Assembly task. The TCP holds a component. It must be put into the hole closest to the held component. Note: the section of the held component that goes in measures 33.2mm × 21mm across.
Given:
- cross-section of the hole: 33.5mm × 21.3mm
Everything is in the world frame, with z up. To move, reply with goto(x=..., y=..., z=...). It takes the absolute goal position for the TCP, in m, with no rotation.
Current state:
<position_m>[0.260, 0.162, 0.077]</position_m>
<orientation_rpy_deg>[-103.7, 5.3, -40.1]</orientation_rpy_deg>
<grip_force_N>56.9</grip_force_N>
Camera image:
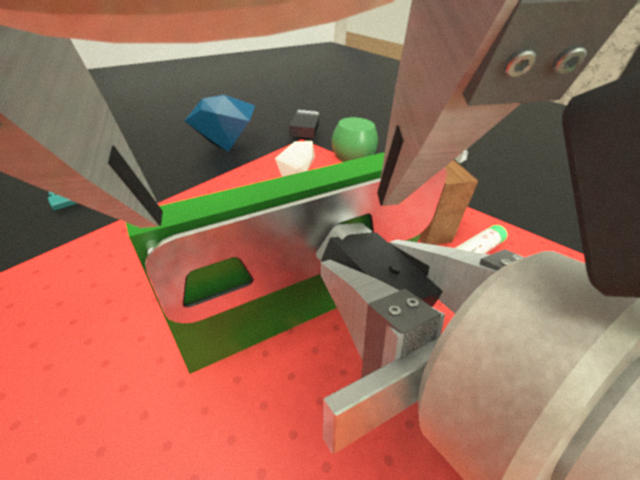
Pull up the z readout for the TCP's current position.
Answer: 0.077
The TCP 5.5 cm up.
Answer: goto(x=0.260, y=0.162, z=0.132)
